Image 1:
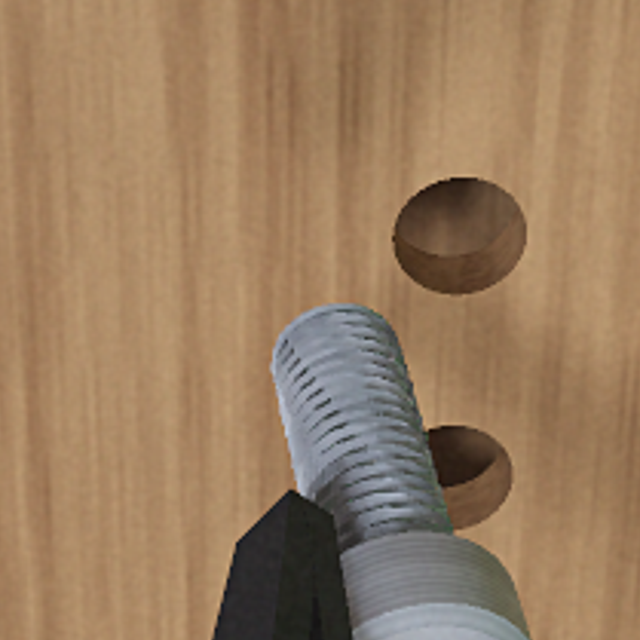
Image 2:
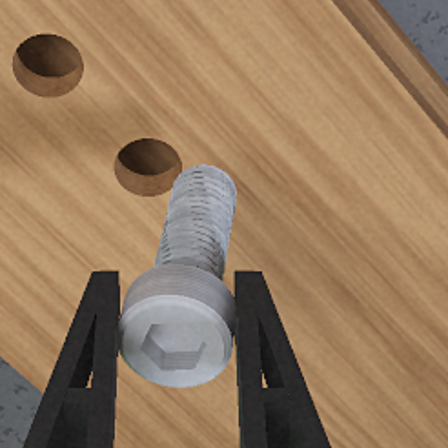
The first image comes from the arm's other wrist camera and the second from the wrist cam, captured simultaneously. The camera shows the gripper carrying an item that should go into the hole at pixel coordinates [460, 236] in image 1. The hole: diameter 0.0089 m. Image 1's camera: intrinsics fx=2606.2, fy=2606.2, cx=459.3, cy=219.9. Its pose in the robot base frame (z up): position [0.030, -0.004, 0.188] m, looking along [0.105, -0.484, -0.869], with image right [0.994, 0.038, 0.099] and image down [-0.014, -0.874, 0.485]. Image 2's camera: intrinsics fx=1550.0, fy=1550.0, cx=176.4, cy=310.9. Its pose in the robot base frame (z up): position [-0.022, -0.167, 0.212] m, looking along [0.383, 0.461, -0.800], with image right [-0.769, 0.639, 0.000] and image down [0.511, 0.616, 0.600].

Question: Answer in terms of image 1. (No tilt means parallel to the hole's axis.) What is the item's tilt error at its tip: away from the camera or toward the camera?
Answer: The tip is off by 5° toward the camera.
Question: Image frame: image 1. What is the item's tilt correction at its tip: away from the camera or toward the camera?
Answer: The tip needs 5° away from the camera.
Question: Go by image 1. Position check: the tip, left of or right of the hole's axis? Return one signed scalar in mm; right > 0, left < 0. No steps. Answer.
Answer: -8.9
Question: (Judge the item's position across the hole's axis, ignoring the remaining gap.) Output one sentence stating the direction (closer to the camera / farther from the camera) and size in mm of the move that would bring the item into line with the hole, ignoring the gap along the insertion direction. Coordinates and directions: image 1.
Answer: Move it 1.7 mm farther from the camera.
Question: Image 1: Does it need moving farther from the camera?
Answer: Yes.
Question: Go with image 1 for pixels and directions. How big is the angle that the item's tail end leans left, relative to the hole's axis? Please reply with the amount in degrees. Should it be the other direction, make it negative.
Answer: -5
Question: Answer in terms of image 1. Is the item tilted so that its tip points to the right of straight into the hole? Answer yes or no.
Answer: no
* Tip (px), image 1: (334, 352)
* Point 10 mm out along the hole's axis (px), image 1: (475, 315)
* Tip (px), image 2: (205, 191)
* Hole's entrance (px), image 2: (148, 167)
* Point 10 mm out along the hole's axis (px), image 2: (146, 209)
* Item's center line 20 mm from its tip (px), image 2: (185, 288)
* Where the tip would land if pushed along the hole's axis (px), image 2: (203, 130)
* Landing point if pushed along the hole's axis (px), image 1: (322, 235)
